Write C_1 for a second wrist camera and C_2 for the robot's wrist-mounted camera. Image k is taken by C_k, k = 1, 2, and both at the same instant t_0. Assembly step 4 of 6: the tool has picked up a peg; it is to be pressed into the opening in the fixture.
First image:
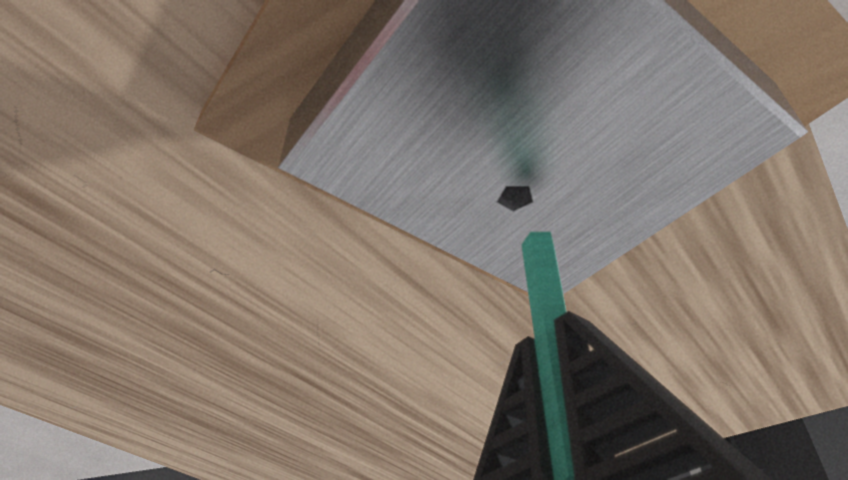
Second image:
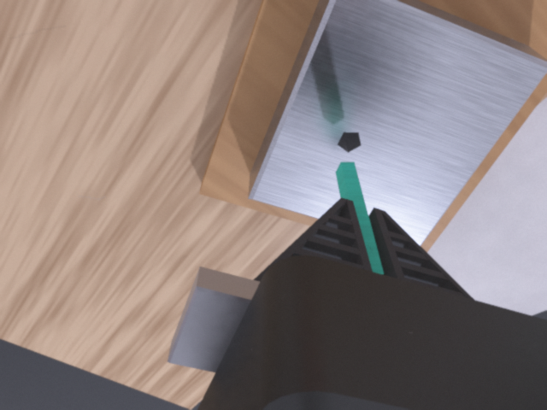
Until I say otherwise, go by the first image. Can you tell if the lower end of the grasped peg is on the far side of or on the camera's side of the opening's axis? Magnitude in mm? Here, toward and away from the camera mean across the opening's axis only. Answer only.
Far side, 4.3 mm

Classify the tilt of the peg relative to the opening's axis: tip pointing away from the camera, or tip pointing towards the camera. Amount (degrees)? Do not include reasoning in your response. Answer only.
Away, 0.1°

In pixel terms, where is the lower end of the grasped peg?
(538, 241)

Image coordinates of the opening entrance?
(515, 197)

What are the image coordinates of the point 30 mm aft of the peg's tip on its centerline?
(557, 356)

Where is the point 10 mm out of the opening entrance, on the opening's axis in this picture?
(520, 229)

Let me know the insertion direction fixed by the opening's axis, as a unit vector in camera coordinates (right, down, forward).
[0.00, -0.74, 0.67]

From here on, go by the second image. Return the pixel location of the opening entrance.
(349, 141)

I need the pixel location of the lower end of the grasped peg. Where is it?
(346, 169)

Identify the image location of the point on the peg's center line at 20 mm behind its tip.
(354, 203)

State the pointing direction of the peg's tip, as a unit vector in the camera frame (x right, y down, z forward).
[0.00, -0.59, 0.80]

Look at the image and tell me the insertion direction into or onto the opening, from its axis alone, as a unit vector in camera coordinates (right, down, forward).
[0.00, -0.59, 0.80]

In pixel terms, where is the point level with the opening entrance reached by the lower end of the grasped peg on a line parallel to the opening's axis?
(342, 154)

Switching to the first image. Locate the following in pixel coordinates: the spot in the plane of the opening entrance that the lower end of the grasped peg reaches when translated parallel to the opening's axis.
(532, 208)
